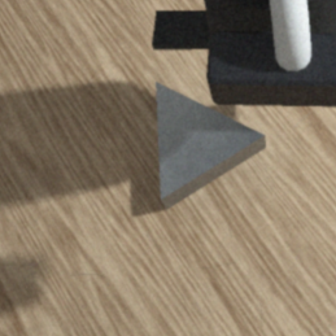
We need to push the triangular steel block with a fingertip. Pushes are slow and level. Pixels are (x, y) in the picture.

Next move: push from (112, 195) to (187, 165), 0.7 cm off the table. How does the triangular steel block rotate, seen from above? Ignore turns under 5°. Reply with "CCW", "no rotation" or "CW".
CCW
